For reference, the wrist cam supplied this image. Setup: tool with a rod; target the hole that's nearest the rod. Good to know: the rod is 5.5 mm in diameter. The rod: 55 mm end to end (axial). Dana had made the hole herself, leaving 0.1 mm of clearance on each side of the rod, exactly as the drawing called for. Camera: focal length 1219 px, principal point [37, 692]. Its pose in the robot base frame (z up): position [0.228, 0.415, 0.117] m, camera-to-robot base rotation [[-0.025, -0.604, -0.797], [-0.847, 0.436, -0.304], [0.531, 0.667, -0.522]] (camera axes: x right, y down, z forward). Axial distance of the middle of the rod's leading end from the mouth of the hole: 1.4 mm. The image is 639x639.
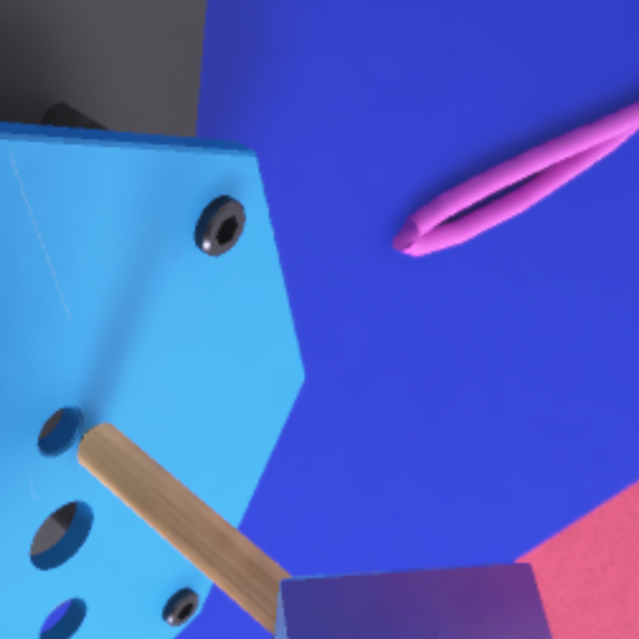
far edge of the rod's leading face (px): [100, 446]
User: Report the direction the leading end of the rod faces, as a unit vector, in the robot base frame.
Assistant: [0.00, 0.07, -1.00]
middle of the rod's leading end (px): [92, 440]
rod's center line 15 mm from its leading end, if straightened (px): [185, 514]
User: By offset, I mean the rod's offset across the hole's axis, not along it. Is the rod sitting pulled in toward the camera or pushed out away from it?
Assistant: Pushed out away from the camera, 3.7 mm.
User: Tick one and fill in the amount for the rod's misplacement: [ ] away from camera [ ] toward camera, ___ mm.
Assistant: Away from camera, 3.7 mm
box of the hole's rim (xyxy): [39, 408, 80, 455]
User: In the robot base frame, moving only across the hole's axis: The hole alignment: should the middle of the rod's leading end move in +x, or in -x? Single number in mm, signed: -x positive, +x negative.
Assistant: -2.1
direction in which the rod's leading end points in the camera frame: [-0.59, -0.63, 0.50]
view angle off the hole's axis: 54 degrees
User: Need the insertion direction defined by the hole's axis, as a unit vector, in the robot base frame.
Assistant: [0.00, 0.11, -0.99]
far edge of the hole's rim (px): [72, 441]
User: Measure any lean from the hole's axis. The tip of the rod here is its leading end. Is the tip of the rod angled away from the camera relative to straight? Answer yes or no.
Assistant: yes
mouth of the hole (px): [60, 432]
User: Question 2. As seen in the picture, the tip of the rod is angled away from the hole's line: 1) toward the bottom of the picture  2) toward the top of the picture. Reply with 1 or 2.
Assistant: 2
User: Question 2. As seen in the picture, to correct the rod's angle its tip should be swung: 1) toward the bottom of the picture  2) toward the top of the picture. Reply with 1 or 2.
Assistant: 1
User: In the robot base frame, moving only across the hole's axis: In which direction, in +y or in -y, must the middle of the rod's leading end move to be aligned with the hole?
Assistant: +y
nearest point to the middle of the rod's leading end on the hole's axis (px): [68, 438]
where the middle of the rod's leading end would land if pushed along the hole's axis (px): [84, 433]
